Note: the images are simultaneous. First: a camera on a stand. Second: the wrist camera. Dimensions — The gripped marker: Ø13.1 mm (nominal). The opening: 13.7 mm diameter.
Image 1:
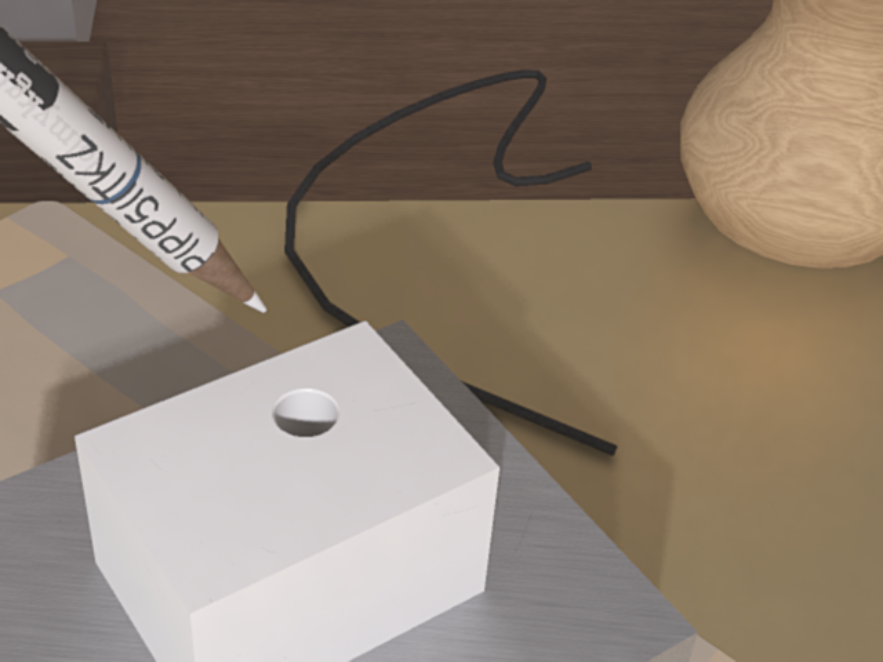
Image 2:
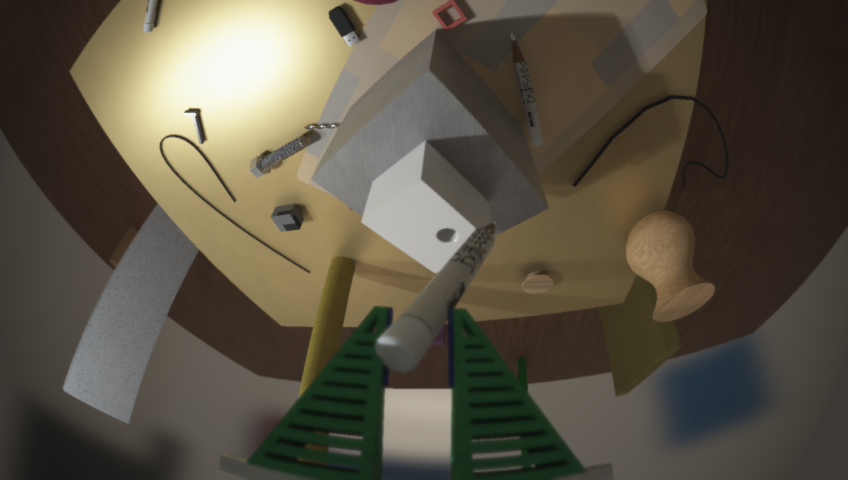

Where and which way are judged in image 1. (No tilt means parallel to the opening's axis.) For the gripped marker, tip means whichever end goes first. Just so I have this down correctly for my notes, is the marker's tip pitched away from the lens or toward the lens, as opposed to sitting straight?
Away

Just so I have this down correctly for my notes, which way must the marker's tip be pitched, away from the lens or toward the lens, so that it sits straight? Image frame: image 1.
Toward

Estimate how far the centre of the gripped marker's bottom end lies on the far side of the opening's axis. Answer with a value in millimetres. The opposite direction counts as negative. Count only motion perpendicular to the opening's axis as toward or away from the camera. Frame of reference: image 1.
+31.5

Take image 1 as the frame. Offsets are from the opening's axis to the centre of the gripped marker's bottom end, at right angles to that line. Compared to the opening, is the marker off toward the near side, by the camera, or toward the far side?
Toward the far side, 31.5 mm.

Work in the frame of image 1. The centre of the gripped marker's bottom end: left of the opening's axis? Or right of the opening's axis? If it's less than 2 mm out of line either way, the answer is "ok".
Left

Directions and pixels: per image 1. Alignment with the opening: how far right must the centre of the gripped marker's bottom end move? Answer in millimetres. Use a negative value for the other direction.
+8.7

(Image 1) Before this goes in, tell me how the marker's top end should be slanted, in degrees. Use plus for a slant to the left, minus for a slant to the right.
-30°

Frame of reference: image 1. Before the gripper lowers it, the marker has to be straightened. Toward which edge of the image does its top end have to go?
Right
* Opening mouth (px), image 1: [306, 412]
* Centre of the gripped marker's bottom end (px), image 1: [263, 309]
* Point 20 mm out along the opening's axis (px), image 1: [305, 344]
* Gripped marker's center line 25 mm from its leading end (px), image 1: [203, 256]
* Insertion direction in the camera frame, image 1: [-0.05, 0.74, 0.67]
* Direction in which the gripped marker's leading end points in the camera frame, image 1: [0.42, 0.45, 0.79]
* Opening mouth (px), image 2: [447, 235]
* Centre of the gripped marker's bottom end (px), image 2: [494, 222]
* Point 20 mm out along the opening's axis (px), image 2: [446, 260]
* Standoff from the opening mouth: 1.8 mm
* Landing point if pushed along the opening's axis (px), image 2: [494, 220]
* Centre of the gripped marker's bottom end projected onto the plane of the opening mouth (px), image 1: [264, 315]

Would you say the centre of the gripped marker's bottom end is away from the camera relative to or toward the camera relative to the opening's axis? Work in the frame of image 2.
Toward
